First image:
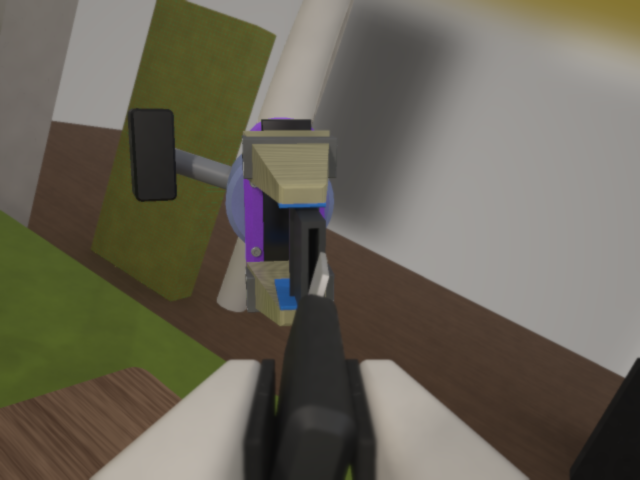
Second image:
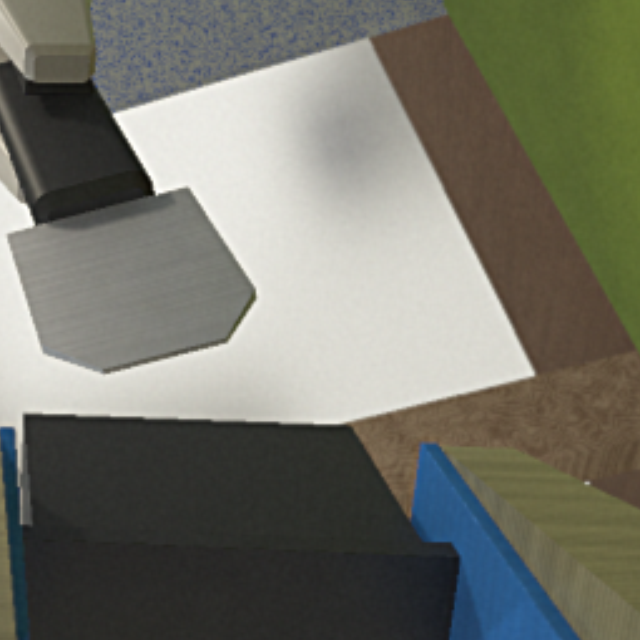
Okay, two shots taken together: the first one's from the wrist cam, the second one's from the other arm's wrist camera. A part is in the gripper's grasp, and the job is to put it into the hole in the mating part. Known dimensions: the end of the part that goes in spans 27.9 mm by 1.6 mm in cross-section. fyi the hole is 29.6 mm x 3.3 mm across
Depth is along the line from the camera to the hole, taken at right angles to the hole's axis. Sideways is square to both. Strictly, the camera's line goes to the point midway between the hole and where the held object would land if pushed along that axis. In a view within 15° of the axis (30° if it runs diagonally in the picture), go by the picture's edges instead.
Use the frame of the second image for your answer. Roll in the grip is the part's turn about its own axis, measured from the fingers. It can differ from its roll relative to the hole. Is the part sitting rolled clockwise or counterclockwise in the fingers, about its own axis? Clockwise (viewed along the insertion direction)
clockwise
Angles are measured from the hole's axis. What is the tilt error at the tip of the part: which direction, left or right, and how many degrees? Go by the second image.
Right, 3.9°
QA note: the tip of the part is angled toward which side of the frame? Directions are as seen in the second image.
Right
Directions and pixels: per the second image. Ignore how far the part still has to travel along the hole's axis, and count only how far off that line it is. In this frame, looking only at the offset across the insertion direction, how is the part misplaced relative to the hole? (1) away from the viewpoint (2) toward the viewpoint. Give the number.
2
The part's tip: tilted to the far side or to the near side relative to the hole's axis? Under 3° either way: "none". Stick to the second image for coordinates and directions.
far side
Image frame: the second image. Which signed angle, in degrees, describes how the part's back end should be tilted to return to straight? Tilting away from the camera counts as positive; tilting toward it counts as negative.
+10.1°
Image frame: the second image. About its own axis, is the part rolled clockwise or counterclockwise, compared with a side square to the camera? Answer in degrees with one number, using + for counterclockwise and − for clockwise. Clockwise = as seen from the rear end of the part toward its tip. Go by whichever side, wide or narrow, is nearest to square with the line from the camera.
+11.4
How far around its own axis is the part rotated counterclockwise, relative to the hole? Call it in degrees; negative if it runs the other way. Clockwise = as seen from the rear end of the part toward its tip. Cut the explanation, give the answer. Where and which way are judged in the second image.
-15.3
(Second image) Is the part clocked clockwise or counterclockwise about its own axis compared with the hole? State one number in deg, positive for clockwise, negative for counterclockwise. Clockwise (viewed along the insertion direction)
+15.3
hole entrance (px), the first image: (313, 270)
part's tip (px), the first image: (310, 290)
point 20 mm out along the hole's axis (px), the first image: (322, 292)
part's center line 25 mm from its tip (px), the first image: (310, 314)
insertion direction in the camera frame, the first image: [-0.14, -0.28, 0.95]
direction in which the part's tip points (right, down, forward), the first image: [0.00, -0.16, 0.99]
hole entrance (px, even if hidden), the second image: (183, 453)
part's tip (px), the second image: (165, 356)
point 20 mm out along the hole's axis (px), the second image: (156, 371)
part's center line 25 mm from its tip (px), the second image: (117, 256)
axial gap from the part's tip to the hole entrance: 17.2 mm
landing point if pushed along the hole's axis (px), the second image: (189, 425)
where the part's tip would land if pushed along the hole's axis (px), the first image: (303, 272)
